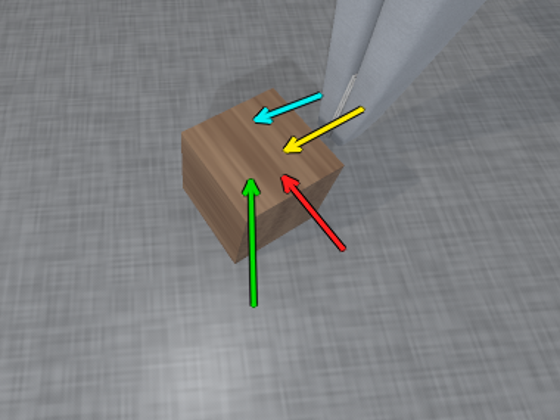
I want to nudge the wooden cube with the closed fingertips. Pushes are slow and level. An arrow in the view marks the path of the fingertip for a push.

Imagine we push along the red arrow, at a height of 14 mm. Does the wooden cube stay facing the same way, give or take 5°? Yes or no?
No
